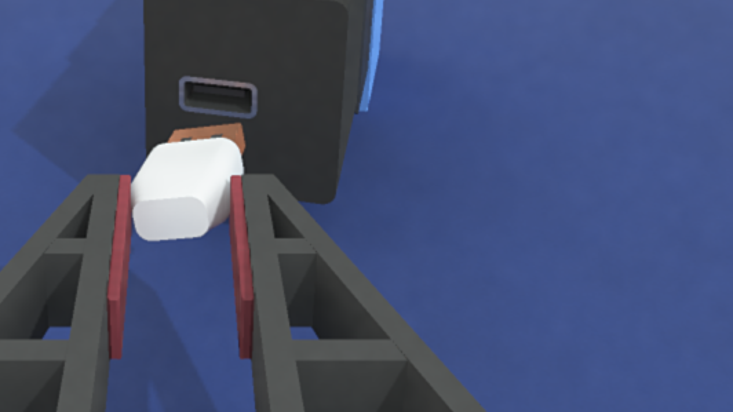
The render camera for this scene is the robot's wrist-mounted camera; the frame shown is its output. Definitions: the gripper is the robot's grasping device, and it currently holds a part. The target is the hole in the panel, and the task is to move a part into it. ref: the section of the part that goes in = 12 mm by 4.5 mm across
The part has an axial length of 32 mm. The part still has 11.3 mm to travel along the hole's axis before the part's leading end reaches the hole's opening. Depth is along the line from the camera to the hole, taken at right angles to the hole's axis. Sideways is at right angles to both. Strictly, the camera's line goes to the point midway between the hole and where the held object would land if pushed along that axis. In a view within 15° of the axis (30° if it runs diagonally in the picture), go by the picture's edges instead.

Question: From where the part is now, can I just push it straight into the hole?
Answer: No. Swing the part's tail end 8° away from the viewer, pivoting on its tip. Twist it 13° clockwise, as seen from its tail end. Move the part 0.0020 m to the left and 0.0017 m toward the viewer. Then guide it straight in.
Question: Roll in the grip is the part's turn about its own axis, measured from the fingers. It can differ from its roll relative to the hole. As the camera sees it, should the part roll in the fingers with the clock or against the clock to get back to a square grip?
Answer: with the clock
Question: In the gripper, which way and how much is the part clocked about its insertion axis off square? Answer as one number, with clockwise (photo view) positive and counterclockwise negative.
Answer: -11°
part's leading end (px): (209, 138)
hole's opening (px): (217, 97)
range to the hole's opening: 18.3 cm
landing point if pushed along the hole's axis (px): (223, 109)
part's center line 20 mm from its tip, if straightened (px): (180, 198)
